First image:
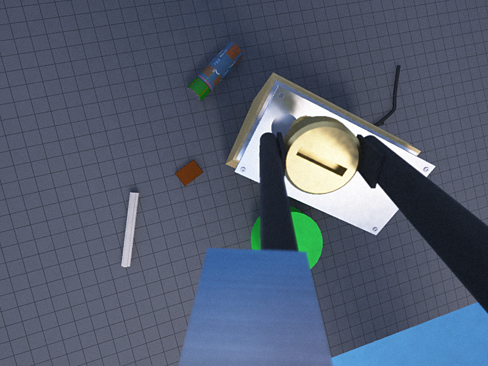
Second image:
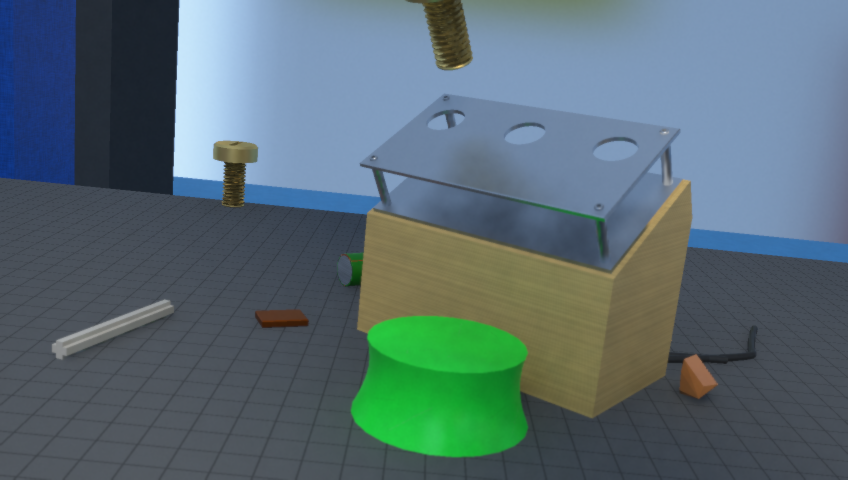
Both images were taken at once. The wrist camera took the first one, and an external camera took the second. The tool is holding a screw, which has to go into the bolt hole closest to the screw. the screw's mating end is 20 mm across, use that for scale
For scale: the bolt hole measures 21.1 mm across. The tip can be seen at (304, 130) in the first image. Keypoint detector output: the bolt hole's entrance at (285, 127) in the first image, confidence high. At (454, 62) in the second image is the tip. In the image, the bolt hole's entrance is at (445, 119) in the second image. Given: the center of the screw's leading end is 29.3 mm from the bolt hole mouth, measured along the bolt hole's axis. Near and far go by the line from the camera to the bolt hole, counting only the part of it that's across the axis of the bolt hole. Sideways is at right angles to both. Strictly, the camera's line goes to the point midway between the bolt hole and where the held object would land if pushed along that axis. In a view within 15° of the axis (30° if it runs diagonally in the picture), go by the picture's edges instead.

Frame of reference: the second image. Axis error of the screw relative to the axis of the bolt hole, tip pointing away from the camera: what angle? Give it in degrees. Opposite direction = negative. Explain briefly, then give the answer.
If it were straight, the screw would be seen about 66° from end-on
It's seen about 66° from end-on
Its back end leans 66 - 66 = 0°
Answer: 0
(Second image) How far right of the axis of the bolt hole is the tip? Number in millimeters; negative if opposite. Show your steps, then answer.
Tip at (454, 62), bolt hole at (445, 119)
Gap along the axis ≈ 29.3 mm
Pushed straight in, it lands at (465, 111)
Its miss has a component of 21.0 px right
Scale that way ≈ 1.87 px/mm
Offset = 21.0 / 1.87 = 11.2 mm
Answer: +11.2
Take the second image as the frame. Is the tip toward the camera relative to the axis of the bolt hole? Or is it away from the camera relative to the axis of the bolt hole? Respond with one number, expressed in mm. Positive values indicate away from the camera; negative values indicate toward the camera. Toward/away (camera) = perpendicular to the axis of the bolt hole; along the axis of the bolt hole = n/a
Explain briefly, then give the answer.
The second image: tip at (454, 62), bolt hole at (445, 119)
The first image: tip at (304, 130), bolt hole at (285, 127)
Let g be the gap along the axis, d the offset away from the second image's camera, and s the offset to the right in the second image
s ≈ 11.2 mm
In the second image it looks 27.5 mm out along the axis: 0.89 g + 0.46 d - 0.01 s = 27.5
In the first image it looks 5.8 mm out along the axis: 0.28 g - 0.96 d + 0.09 s = 5.8
Solving: g = 29.2 mm, d = 3.5 mm
Answer: +3.5
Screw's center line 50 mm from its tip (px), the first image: (320, 158)
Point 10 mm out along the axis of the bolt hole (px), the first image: (286, 131)
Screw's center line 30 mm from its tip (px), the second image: (443, 7)
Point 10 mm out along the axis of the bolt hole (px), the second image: (441, 103)
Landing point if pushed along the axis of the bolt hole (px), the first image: (298, 119)
